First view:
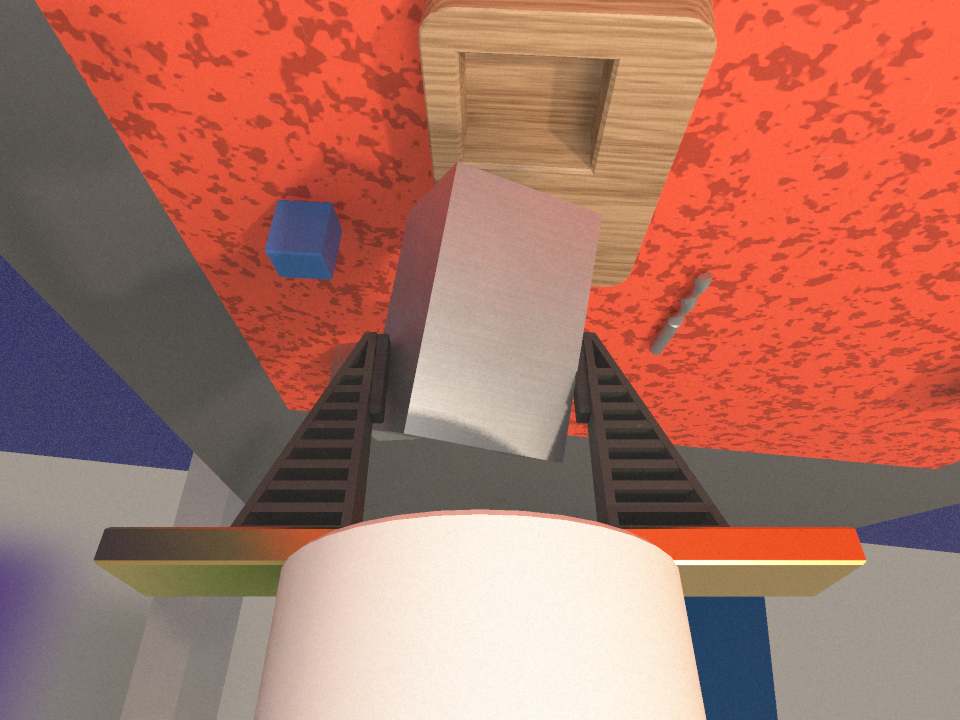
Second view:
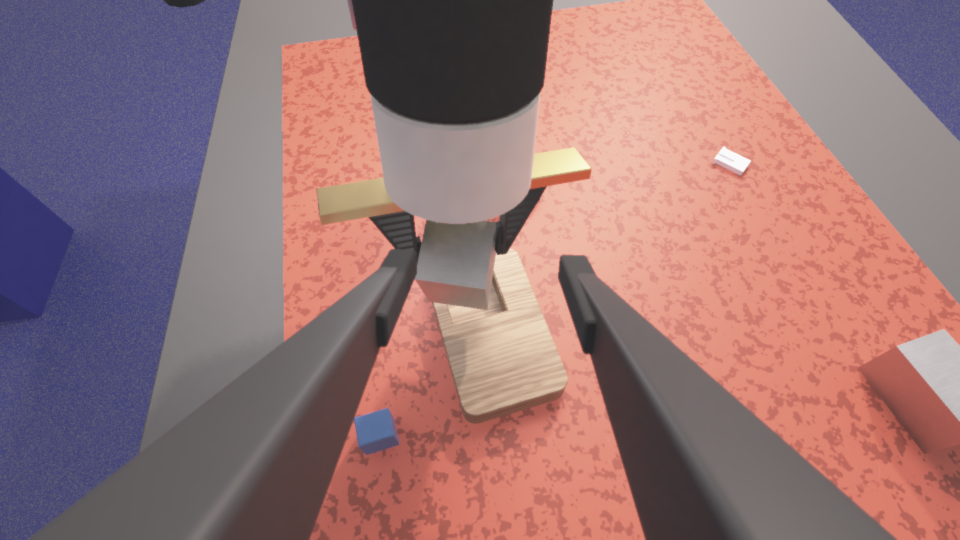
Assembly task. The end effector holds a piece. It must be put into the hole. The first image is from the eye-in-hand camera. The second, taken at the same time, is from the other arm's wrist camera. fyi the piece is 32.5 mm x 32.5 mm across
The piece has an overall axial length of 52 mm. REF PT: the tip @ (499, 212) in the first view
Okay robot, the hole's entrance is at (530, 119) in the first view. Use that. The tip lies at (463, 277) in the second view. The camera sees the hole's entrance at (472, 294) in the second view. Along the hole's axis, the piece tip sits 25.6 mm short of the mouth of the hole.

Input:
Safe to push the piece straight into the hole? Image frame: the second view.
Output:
Not yet. Swing the piece's back end 3 degrees right and 17 degrees to the far side, pivoting on its tip. Turn it 26 degrees counterclockwise, as seen from its back end. Move the piece 5 mm right and 4 mm to the far side. Then push it straight in.

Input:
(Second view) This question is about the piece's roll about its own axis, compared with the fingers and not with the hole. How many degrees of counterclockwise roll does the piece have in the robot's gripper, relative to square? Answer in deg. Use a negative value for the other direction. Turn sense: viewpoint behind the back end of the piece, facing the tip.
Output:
-23
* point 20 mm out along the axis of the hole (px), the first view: (526, 186)
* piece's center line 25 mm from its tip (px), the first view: (479, 321)
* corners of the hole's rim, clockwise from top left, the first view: (457, 55), (614, 63), (590, 172), (462, 165)
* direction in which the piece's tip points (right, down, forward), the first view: [0.18, -0.97, 0.15]
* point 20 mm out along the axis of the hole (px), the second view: (472, 277)
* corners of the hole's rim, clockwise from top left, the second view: (440, 278), (490, 265), (506, 310), (453, 324)
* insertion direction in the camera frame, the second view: [0.00, 0.53, 0.85]
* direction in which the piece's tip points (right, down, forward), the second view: [0.03, 0.27, 0.96]
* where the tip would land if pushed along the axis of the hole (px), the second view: (464, 299)
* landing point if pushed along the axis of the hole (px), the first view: (505, 125)
